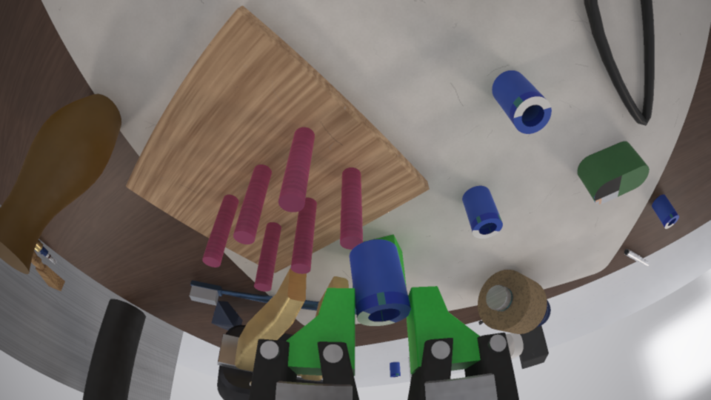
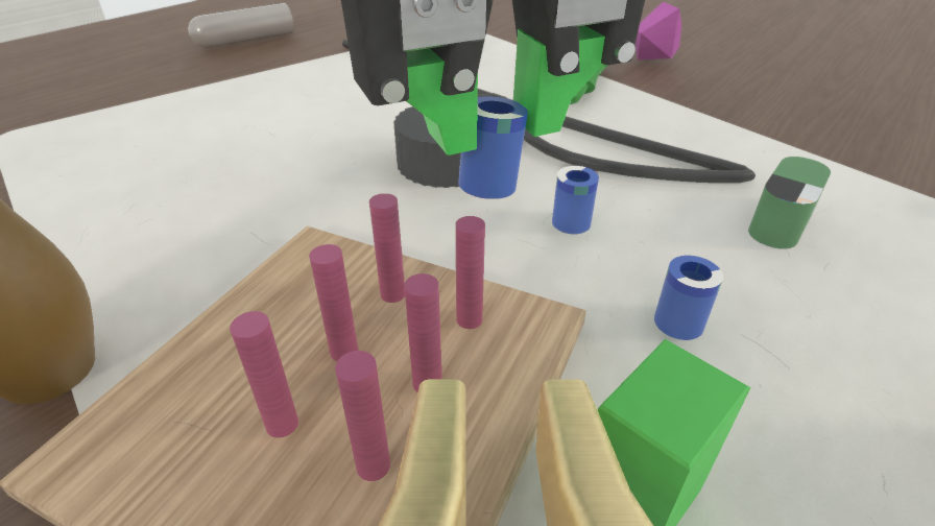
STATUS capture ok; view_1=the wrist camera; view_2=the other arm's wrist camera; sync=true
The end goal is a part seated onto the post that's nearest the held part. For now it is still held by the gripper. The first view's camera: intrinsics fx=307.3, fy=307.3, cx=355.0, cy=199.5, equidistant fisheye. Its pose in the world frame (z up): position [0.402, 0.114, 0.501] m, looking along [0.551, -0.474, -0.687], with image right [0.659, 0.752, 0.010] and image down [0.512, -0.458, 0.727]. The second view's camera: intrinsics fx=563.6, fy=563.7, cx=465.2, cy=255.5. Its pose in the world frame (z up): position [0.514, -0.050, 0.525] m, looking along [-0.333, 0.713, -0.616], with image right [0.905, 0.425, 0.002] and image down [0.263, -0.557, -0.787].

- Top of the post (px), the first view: [351, 243]
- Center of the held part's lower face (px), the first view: [373, 253]
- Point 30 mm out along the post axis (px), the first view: [351, 328]
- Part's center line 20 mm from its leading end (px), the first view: [383, 312]
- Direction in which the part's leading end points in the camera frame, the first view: [-0.11, -0.70, 0.70]
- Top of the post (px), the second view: [470, 224]
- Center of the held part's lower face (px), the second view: [487, 186]
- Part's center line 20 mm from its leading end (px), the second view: [496, 111]
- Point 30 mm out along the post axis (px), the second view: [471, 114]
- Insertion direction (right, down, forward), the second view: [0.00, 0.79, 0.62]
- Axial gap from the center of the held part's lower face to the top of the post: 7.3 mm
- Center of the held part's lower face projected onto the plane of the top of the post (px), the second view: [486, 209]
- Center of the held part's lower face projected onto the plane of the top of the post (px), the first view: [372, 234]
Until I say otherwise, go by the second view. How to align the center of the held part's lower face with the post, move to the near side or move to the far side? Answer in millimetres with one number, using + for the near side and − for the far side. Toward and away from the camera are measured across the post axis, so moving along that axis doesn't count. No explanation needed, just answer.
7.0
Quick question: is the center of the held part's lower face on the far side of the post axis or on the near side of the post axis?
Far side
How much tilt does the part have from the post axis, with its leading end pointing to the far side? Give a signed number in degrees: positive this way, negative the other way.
-4
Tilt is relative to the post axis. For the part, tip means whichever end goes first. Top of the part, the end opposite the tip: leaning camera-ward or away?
Away
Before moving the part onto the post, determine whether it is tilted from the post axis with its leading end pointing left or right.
Left
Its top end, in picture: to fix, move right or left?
left
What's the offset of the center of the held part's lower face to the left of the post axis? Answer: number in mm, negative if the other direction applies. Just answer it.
-4.2
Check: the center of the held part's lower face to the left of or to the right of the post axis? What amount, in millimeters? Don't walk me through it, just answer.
Right, 4.2 mm
